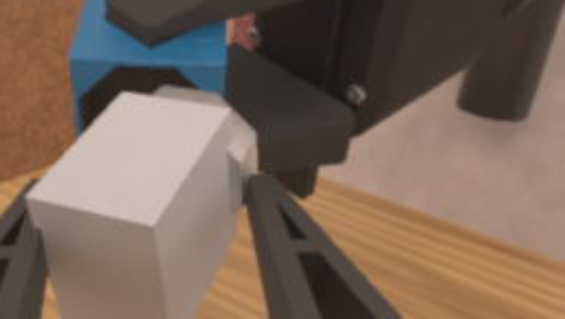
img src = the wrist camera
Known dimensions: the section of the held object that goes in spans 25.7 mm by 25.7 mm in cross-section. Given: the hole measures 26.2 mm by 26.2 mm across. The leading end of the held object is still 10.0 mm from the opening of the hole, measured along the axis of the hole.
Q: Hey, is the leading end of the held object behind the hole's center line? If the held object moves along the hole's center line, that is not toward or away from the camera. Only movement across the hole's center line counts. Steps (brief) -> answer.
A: Tip at (196,143), hole at (147,124)
Gap along the axis ≈ 10.0 mm
Pushed straight in, it lands at (198,112)
Its miss has a component of 16.8 px toward the viewer
Scale that way ≈ 3.91 px/mm
Offset = 16.8 / 3.91 = 4.3 mm
So: no
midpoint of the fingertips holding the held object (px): (151,190)
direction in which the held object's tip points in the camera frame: [0.43, -0.64, 0.63]
